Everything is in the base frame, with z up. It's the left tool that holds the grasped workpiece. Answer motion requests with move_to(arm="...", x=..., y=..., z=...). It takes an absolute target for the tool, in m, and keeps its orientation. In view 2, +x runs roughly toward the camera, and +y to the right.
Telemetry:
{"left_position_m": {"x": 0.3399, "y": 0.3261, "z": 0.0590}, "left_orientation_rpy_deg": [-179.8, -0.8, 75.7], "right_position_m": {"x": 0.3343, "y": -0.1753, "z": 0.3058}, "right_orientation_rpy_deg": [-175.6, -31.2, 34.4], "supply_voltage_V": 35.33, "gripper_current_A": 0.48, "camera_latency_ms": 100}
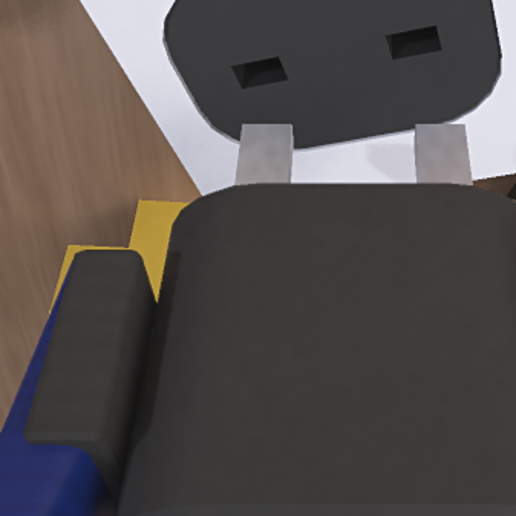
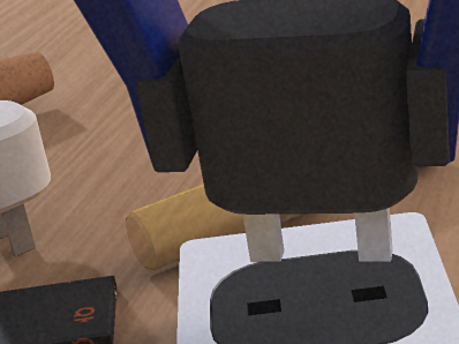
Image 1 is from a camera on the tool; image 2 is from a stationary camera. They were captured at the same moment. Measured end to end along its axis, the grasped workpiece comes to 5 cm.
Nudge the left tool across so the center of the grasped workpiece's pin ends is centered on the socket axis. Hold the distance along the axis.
move_to(arm="left", x=0.3375, y=0.3243, z=0.0590)
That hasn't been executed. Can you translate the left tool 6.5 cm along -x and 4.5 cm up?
move_to(arm="left", x=0.2749, y=0.3261, z=0.1040)
